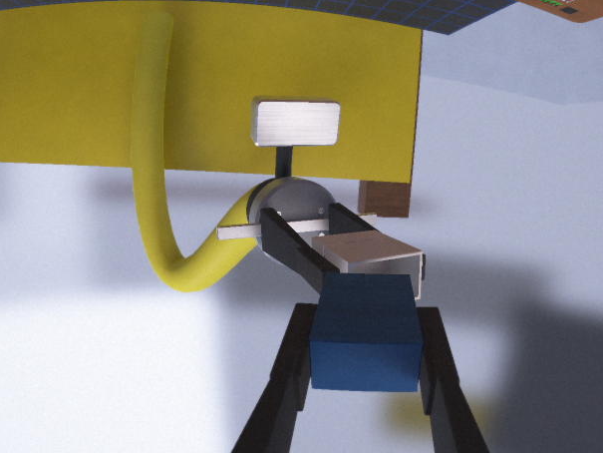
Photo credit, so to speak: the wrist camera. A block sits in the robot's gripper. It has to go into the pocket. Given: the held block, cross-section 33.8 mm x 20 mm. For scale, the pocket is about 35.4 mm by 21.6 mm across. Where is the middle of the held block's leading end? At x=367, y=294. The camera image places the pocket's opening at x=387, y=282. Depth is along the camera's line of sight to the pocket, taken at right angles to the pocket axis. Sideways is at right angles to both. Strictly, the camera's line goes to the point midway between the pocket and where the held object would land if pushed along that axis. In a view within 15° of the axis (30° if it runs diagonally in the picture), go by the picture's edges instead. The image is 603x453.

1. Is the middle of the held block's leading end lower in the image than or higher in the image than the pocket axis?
Lower
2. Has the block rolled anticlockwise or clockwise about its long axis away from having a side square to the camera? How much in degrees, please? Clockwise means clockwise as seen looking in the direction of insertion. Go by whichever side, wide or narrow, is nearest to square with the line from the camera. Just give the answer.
0.0 degrees
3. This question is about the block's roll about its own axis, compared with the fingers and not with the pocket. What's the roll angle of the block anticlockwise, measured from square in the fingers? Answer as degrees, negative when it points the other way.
0.0
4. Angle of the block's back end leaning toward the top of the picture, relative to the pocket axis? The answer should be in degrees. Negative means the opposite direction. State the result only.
-21.6
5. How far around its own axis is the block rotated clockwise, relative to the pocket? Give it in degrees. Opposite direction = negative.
0.0
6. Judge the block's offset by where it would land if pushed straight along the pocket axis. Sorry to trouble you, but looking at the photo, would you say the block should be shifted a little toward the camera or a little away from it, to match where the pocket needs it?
away
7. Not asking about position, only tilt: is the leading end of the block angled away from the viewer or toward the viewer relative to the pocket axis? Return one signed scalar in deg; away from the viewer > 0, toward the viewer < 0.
18.5
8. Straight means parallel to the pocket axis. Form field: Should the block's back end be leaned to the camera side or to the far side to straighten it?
The back end should be leaned 18.5° to the far side.
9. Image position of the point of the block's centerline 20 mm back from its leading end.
x=366, y=320
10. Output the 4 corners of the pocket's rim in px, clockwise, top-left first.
x=351, y=265, x=420, y=254, x=418, y=296, x=351, y=311
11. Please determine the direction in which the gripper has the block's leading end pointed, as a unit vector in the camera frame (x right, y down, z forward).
[0.02, -0.23, 0.97]
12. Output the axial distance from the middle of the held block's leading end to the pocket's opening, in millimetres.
10.4 mm
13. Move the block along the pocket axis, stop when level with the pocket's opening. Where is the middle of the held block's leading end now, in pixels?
x=356, y=286
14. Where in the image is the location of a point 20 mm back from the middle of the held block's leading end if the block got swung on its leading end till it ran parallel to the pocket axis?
x=391, y=313
